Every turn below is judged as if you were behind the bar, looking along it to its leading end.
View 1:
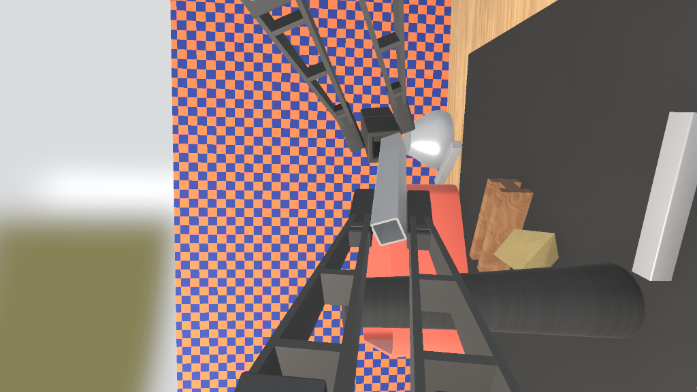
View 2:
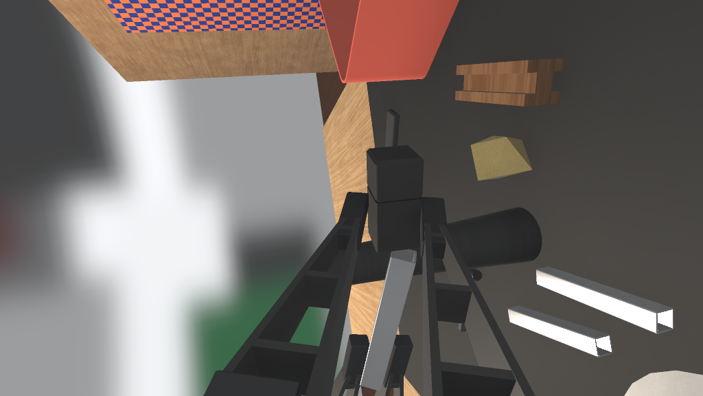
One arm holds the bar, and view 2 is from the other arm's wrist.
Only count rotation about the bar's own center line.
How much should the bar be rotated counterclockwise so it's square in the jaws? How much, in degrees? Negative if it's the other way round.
-21
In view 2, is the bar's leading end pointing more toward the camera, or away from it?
Toward
